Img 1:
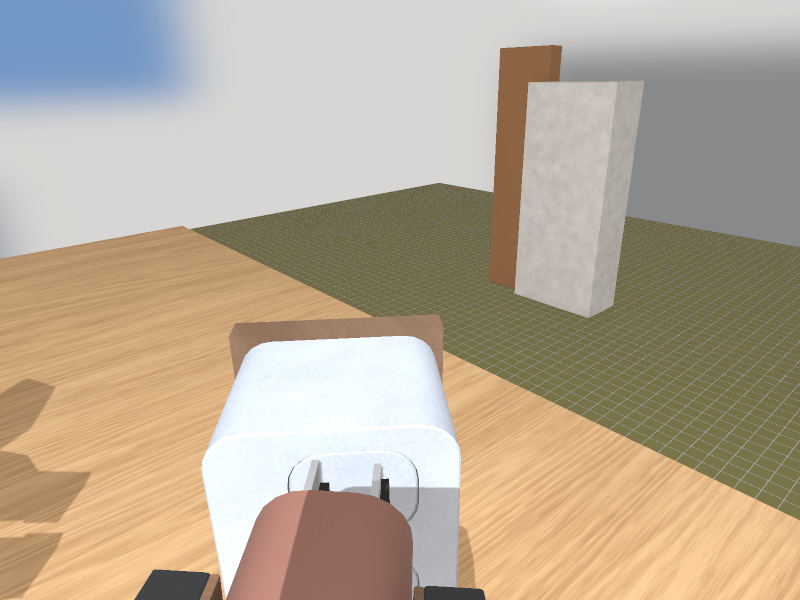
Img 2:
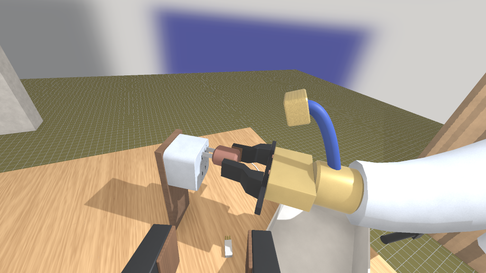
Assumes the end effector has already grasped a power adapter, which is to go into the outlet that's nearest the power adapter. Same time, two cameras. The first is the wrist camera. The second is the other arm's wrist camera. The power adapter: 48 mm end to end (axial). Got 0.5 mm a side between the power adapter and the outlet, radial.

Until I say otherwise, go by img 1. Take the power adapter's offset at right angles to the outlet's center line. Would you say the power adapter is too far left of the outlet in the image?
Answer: Yes
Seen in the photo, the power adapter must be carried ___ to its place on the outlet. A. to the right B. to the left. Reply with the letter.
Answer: A
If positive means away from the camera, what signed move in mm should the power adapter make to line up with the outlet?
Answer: +7.4 mm
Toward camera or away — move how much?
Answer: 7.4 mm away from the camera.
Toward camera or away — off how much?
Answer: 7.4 mm toward the camera.
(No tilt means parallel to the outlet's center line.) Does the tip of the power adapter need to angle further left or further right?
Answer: Further left
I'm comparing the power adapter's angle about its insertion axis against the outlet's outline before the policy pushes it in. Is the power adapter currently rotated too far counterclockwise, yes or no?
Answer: No.
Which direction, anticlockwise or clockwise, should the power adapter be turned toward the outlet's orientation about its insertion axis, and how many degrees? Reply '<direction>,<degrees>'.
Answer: anticlockwise,3.2
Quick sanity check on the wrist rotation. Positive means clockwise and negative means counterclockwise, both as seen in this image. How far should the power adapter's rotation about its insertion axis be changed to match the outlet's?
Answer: -3.2°
